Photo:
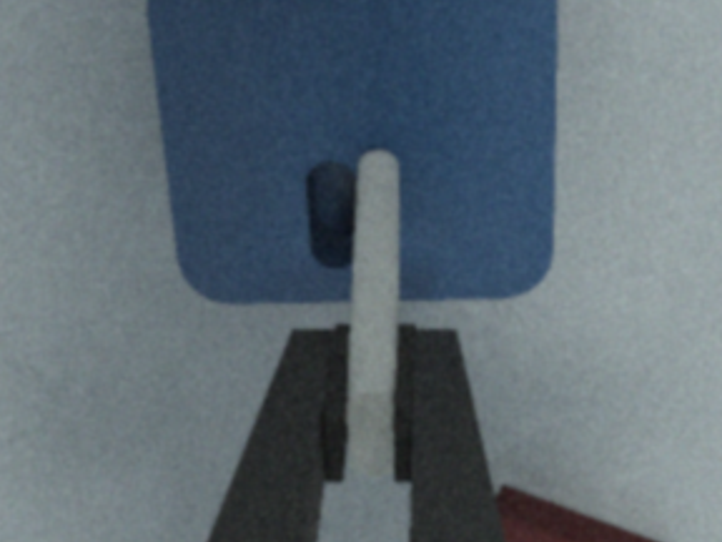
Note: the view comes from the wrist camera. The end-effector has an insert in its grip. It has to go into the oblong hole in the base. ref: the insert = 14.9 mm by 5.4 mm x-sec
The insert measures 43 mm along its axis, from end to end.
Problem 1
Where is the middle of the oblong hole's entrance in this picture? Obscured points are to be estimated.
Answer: [333, 216]
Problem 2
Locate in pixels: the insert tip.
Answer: [379, 193]
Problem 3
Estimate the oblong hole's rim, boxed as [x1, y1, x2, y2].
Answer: [305, 161, 360, 268]
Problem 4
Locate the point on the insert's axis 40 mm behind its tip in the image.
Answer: [372, 415]
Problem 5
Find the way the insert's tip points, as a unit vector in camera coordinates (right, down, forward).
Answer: [-0.01, -0.69, 0.73]
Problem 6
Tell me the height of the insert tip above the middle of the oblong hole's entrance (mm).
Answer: 3.2 mm
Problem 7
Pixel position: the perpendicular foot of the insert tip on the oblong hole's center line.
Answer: [331, 225]
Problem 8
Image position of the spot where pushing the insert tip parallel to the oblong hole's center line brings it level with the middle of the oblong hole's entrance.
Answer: [380, 184]
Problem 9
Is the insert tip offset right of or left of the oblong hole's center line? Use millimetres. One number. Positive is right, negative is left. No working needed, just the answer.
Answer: 5.9
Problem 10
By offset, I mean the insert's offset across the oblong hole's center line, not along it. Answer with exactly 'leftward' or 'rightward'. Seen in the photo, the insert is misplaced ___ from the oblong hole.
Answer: rightward
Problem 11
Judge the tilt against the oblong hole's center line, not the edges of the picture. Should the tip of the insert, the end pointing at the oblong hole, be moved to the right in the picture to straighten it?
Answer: Yes
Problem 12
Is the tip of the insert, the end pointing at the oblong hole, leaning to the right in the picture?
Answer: No
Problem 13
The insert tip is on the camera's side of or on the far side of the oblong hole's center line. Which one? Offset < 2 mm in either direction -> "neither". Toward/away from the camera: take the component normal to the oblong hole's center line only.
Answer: Camera's side
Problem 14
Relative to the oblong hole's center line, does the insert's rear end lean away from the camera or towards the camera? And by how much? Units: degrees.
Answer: Away, 16 degrees
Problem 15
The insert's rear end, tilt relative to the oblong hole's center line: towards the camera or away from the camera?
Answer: Away
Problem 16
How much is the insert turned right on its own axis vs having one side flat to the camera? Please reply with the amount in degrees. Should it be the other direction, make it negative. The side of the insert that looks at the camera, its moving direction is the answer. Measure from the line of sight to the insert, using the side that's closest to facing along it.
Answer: -3
